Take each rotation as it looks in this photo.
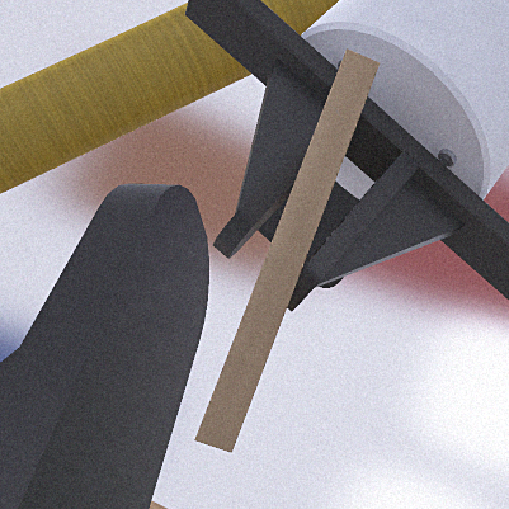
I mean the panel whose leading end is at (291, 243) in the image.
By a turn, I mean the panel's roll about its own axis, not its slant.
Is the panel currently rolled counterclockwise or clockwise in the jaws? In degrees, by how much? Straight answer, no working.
Counterclockwise, 19.8°
